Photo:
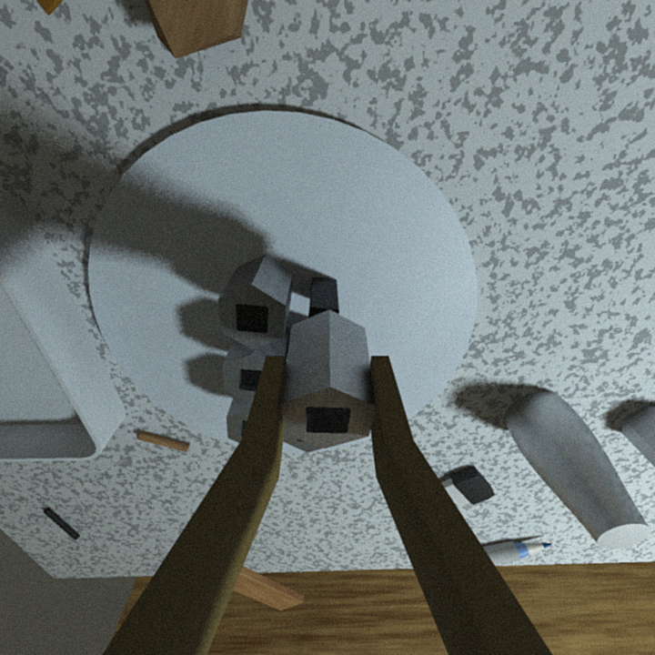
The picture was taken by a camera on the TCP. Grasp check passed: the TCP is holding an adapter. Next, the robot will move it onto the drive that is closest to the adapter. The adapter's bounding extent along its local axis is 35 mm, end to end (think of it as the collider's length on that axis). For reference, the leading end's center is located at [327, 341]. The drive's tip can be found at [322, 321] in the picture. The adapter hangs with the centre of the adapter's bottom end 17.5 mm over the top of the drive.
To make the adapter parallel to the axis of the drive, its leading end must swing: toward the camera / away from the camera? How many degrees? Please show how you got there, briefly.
Leading end at [327, 341]
30 mm back along its center line: [327, 406]
If it were straight, that would be at [328, 397]
The difference has a component of 9.7 px away from the camera
At about 2.38 px/mm, that's 9.7 / 2.38 = 4.1 mm
Its back end leans asin(4.1 / 30) = 8° that way, so its leading end points toward the camera
Answer: away, 8 deg
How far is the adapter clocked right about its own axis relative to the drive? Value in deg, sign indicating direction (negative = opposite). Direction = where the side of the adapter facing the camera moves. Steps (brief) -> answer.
Across its leading end, its midline runs from [292, 340] to [362, 343]
Matched to the drive, that would run from [292, 338] to [362, 344]
So it's rolled about 4° left
Answer: -4
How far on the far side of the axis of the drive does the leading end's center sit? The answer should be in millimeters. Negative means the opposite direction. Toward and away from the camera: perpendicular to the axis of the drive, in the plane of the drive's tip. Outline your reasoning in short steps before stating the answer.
Leading end at [327, 341], drive at [322, 321]
Gap along the axis ≈ 17.5 mm
Pushed straight on, it lands at [327, 318]
Its miss has a component of 2.4 px toward the camera
Scale that way ≈ 2.02 px/mm
Offset = 2.4 / 2.02 = 1.2 mm
Answer: -1.2
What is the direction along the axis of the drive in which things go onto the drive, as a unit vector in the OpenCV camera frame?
[-0.01, -0.53, 0.85]
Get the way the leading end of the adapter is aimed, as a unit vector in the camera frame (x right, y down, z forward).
[0.00, -0.64, 0.77]
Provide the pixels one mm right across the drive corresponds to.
2.3
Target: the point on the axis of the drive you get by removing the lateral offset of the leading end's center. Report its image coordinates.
[322, 344]
